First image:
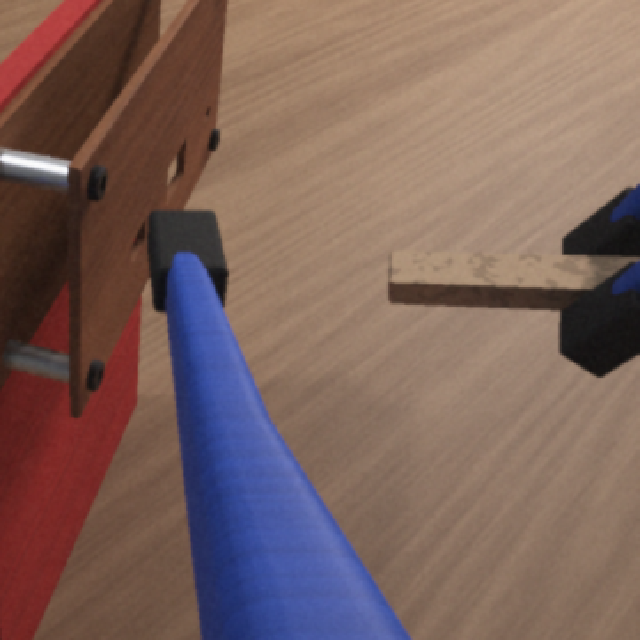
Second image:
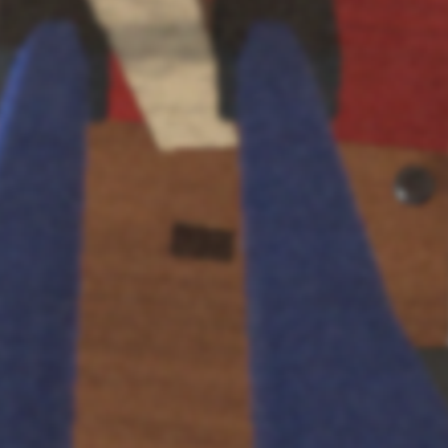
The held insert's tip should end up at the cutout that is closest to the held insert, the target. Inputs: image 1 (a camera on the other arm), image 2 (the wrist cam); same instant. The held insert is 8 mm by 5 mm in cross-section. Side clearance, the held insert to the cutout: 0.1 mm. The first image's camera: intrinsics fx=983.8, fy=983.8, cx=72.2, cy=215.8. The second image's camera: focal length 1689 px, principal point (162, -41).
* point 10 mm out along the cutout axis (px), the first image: (190, 252)
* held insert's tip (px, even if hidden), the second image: (198, 124)
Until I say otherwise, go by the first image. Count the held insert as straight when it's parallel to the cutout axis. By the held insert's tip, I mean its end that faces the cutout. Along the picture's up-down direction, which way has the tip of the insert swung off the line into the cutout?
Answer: Downward
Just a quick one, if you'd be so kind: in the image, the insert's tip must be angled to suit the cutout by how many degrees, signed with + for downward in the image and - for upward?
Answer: -10°
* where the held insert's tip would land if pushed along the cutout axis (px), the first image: (139, 226)
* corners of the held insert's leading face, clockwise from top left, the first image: (389, 254), (389, 271), (388, 299), (388, 282)
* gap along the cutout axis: 44.6 mm
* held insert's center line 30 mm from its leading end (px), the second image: (167, 36)
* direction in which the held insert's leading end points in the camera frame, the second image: [0.11, 0.35, 0.93]
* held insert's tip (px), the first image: (388, 276)
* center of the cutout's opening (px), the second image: (202, 240)
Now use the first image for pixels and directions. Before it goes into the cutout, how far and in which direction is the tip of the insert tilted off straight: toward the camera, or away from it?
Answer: 2° away from the camera
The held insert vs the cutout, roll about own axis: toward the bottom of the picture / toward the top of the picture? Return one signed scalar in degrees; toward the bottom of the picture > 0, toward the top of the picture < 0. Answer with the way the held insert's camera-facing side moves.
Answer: 7
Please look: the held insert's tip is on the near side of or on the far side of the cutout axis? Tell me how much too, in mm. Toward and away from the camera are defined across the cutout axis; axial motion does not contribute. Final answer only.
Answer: near side, 2.1 mm
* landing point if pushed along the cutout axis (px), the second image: (200, 266)
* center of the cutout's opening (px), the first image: (138, 241)
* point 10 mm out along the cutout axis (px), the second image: (202, 212)
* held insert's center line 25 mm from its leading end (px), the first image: (549, 282)
